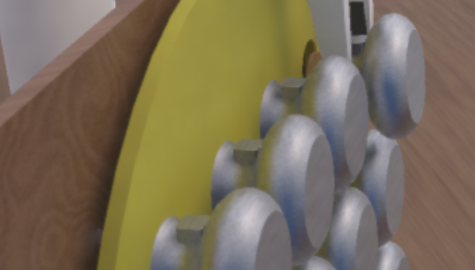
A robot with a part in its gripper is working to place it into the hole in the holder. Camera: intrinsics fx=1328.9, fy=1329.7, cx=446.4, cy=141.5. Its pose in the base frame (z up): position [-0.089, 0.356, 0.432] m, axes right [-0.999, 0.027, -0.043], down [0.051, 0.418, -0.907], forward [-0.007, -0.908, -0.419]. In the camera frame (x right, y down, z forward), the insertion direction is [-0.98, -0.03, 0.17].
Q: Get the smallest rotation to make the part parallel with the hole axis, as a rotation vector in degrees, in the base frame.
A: [-1, -3, 0]
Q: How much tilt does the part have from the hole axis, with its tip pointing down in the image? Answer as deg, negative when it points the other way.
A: 3
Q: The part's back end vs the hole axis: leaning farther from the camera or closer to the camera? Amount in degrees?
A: Closer, 1°
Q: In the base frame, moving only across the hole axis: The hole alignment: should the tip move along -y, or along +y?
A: -y
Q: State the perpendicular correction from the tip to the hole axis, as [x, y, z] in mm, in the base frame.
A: [-1.2, -6.0, 1.7]
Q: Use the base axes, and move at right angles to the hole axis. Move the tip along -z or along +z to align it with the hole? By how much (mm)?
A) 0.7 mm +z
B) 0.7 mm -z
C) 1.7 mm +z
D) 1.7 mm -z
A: C
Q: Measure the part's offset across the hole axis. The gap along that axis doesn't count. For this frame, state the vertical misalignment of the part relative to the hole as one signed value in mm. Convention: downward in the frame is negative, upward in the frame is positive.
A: -3.9 mm
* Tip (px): [314, 78]
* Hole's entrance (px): [310, 68]
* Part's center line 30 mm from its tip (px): [390, 76]
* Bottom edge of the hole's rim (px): [310, 95]
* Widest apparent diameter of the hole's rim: 54 px
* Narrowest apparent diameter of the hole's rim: 15 px
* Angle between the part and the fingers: 90°
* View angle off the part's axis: 74°
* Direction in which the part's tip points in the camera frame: [-0.98, 0.01, 0.18]
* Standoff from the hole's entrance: 2.9 mm
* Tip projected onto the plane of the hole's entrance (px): [306, 78]
